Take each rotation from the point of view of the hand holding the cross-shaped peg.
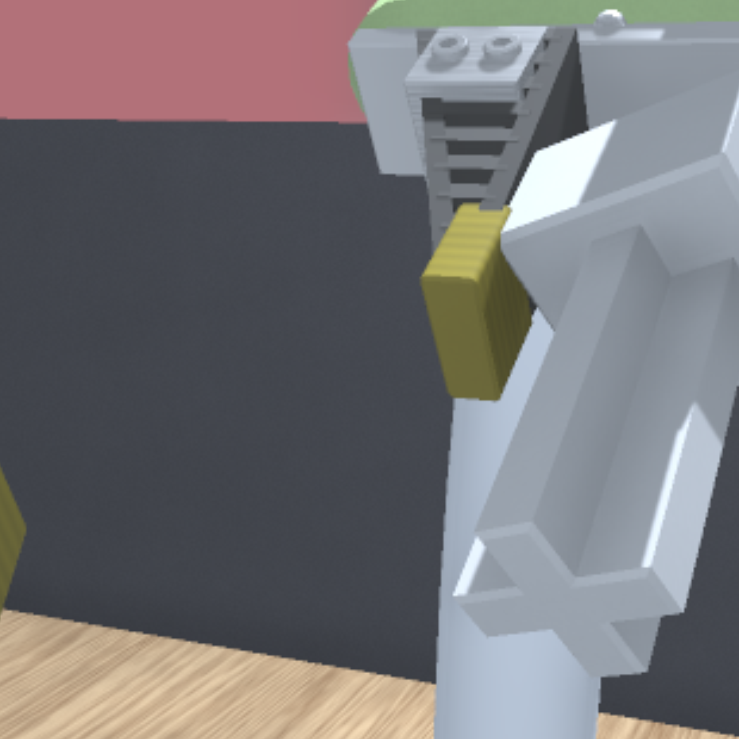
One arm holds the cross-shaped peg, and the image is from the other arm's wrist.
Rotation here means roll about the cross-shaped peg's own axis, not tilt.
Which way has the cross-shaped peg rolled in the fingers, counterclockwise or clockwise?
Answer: clockwise
